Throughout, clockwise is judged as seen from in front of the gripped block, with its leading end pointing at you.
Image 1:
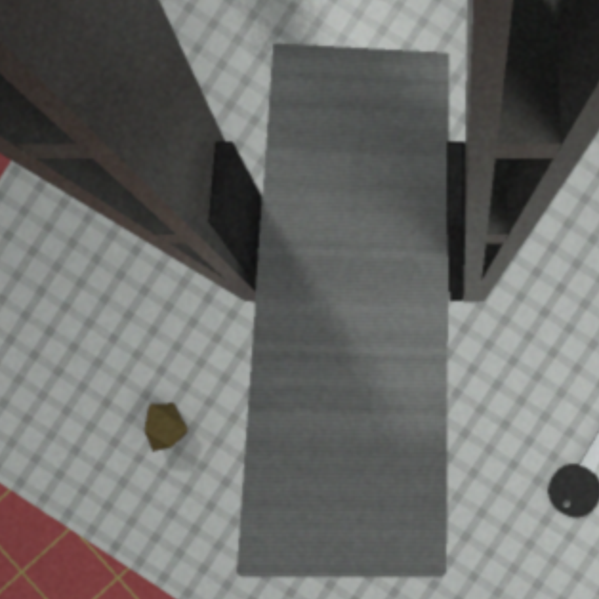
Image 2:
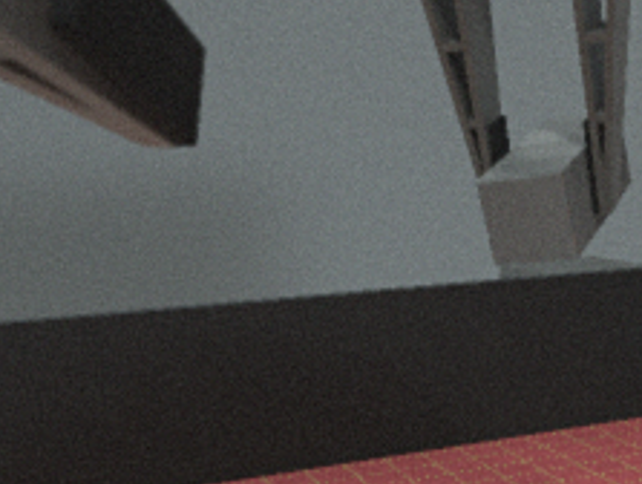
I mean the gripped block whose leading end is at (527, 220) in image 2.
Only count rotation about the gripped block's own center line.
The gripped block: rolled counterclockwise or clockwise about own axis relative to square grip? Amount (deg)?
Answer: 5 degrees counterclockwise

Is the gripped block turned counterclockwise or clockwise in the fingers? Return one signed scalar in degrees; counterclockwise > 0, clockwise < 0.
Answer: 5

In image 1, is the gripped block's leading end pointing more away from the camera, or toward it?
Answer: Away
